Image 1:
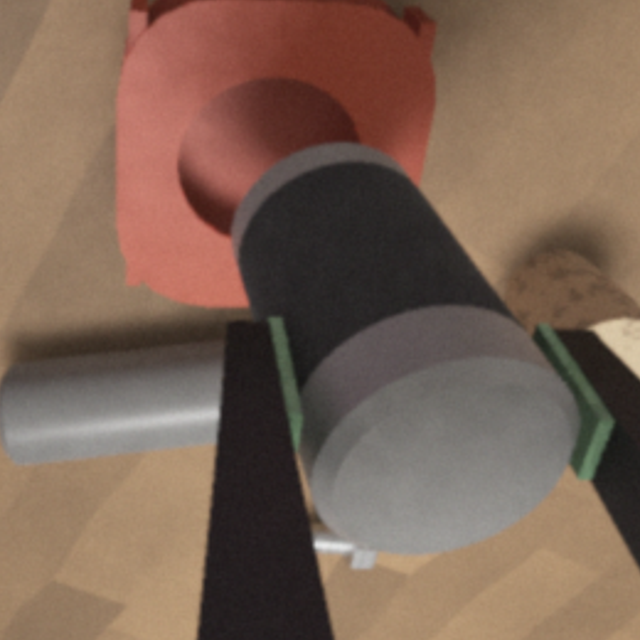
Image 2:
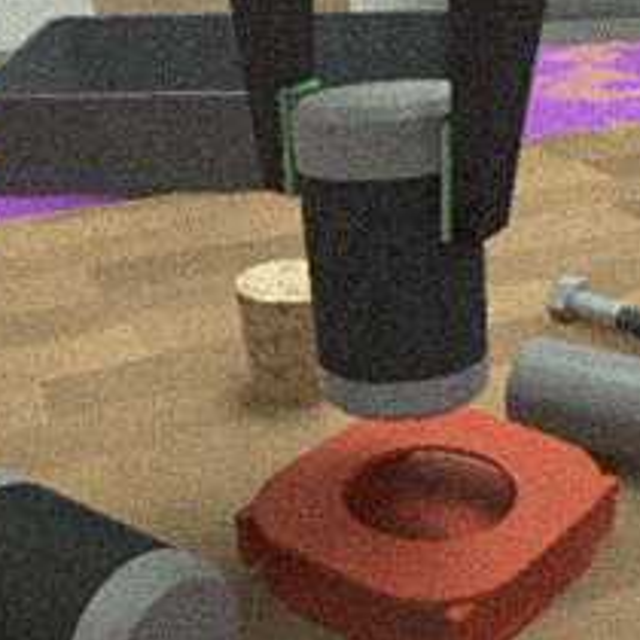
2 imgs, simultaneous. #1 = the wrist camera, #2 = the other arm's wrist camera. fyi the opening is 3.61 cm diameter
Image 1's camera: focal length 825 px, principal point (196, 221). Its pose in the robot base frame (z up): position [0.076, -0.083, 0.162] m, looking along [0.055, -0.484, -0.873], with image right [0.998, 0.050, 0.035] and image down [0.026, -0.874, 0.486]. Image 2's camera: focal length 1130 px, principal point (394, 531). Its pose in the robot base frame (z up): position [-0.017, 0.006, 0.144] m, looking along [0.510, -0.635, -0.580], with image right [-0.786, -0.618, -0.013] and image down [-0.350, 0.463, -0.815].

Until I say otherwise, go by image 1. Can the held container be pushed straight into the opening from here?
No. Swing the held container's back end 5° to the left and 5° nearer to the camera, pivoting on its leading end. Shift the held container 6.2 mm to the left and 4.0 mm nearer to the camera. Then guide it straight in.
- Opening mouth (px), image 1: (269, 165)
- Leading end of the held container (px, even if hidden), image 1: (322, 223)
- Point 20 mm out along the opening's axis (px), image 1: (282, 214)
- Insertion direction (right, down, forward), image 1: [-0.04, -0.49, 0.87]
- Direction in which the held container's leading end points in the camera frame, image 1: [-0.15, -0.53, 0.83]
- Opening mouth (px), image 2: (429, 490)
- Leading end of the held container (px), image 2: (405, 391)
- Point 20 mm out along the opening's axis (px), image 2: (430, 404)
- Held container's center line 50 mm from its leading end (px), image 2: (386, 130)
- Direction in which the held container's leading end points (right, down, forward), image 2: [0.07, 0.87, 0.48]
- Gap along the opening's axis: 19.8 mm
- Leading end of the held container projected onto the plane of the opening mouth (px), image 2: (406, 475)
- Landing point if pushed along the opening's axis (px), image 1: (305, 173)
